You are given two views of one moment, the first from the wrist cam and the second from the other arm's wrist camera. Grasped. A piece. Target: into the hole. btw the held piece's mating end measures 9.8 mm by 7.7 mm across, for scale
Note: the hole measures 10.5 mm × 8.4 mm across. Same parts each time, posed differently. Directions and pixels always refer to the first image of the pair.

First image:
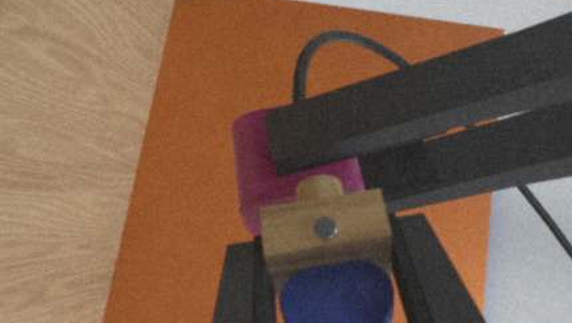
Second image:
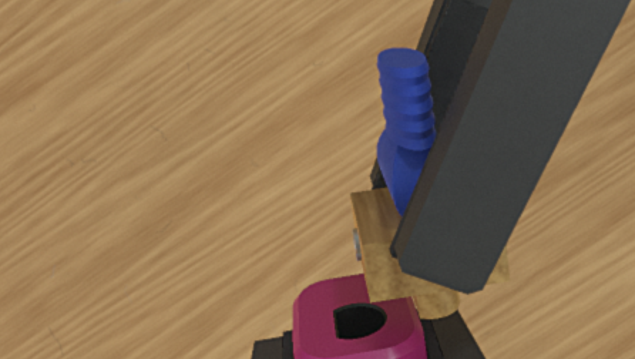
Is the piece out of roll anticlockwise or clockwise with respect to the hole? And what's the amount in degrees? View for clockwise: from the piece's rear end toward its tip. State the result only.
0°
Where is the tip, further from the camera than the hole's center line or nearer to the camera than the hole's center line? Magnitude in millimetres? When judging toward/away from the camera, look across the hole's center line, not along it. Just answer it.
Nearer, 14 mm
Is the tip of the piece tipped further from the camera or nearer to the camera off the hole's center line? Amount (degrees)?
Further, 1°
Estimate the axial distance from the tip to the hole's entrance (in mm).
1 mm

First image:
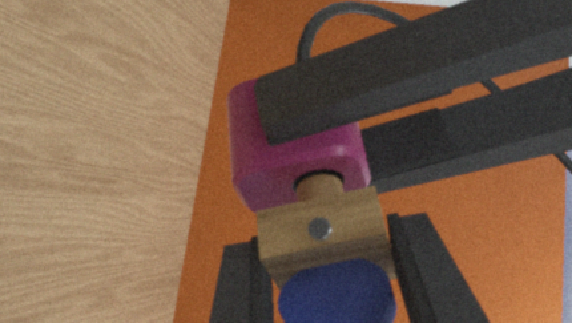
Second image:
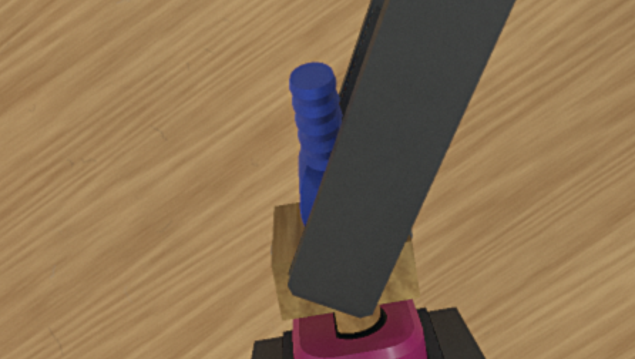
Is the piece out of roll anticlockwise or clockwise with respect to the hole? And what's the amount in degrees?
0°
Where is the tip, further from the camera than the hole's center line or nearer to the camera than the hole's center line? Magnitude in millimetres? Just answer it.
0 mm
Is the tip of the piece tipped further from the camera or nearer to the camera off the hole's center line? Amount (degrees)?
0°
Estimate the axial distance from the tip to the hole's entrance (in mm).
1 mm

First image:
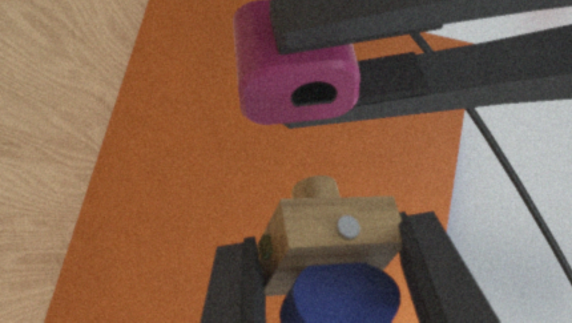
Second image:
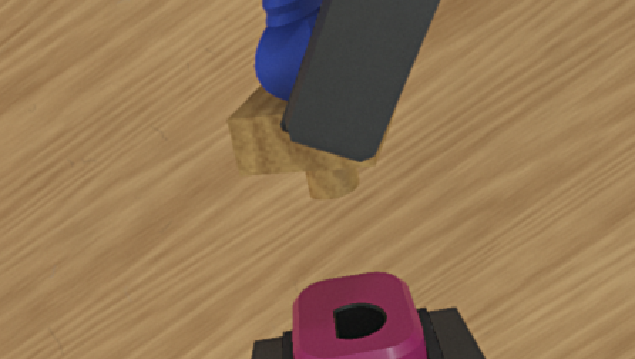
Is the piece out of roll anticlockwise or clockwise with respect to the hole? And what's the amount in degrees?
Clockwise, 17°
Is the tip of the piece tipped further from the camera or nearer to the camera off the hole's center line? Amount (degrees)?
Nearer, 2°
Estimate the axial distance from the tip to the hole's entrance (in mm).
24 mm

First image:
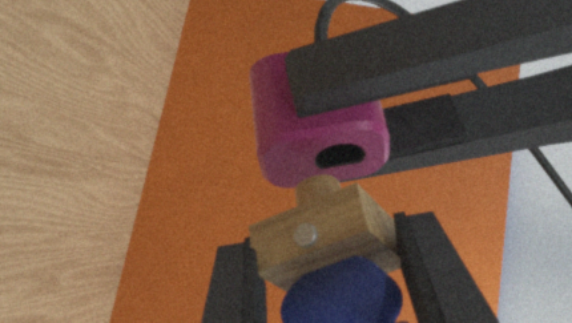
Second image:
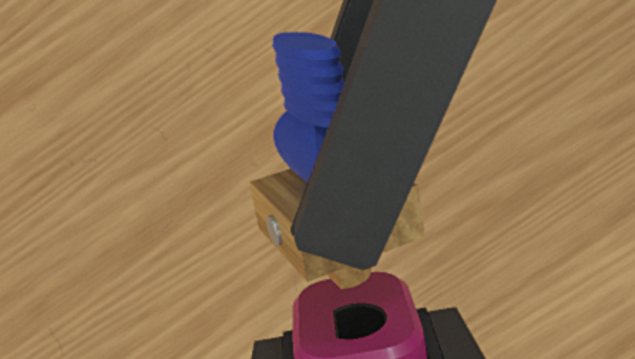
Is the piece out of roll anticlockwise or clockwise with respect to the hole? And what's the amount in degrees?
Anticlockwise, 21°
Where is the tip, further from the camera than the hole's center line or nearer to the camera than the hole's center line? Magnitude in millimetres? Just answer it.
0 mm
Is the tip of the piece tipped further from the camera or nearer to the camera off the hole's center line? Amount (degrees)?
0°
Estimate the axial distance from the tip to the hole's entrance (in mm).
6 mm

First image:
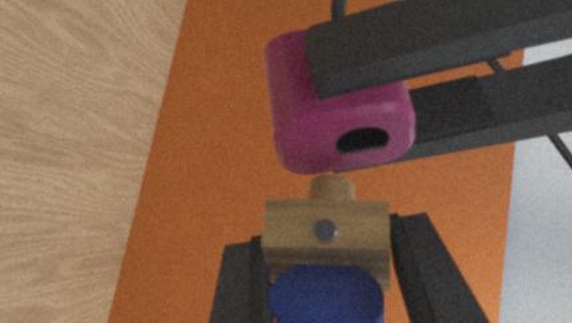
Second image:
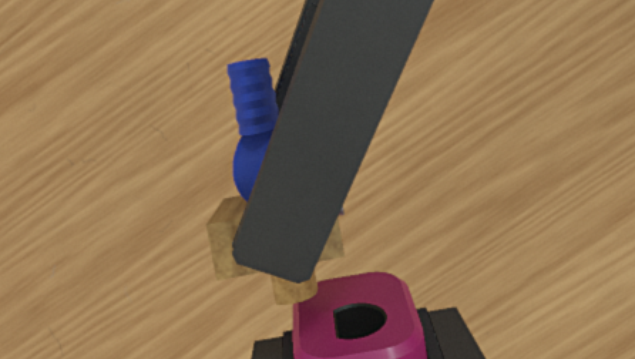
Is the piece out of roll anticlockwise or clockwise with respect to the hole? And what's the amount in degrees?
0°
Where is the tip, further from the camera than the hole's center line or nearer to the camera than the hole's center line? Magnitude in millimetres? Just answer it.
Further, 10 mm
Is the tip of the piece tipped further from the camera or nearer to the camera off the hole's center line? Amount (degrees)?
0°
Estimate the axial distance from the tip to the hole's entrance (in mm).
3 mm
